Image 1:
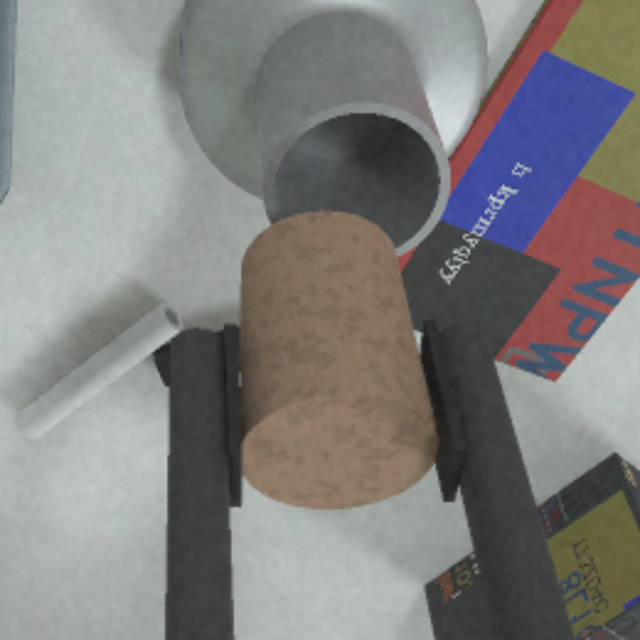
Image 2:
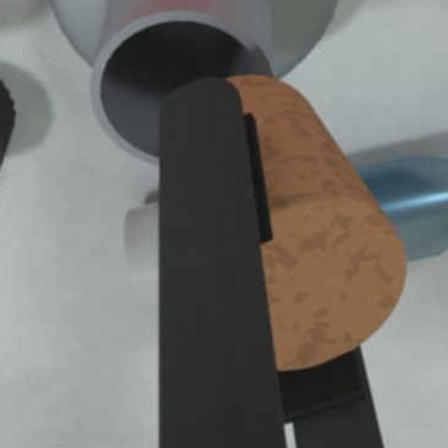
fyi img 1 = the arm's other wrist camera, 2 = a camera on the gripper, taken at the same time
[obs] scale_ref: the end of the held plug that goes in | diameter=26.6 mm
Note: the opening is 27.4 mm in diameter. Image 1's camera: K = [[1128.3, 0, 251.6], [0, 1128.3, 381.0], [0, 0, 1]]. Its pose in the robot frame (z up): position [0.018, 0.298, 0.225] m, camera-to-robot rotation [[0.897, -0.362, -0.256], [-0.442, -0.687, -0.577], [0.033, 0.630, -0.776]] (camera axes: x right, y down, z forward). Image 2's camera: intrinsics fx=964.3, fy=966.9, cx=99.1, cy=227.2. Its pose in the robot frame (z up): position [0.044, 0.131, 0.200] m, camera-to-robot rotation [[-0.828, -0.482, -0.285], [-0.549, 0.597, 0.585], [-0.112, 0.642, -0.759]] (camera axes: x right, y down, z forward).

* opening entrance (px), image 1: (356, 189)
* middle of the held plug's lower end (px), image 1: (318, 268)
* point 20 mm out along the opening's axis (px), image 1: (370, 256)
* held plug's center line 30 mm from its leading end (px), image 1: (334, 418)
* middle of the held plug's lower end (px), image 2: (241, 147)
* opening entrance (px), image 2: (181, 94)
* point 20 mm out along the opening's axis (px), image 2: (175, 165)
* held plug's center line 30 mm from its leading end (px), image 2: (284, 257)
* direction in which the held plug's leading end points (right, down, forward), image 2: [-0.07, -0.55, 0.83]
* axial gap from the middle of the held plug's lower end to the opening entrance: 11.4 mm
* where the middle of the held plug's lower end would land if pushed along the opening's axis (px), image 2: (241, 108)
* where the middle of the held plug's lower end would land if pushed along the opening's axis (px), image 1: (313, 231)

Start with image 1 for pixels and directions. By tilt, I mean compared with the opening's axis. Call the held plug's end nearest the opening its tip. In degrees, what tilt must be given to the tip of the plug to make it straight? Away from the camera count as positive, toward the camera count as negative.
+12°

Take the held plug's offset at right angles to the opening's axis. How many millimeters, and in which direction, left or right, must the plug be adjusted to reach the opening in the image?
8.2 mm, right

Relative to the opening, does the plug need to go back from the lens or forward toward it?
Forward toward the lens, 6.3 mm.

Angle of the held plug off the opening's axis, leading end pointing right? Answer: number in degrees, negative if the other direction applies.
2

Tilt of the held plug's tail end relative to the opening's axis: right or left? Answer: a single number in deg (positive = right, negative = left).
-2

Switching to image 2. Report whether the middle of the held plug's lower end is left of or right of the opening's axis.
right

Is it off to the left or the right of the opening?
right

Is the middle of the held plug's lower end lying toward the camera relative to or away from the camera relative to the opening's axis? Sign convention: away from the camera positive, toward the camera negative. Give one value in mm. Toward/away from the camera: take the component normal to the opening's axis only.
2.4

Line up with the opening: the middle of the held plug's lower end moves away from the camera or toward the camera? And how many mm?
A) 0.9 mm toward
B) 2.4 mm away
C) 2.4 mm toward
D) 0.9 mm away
C
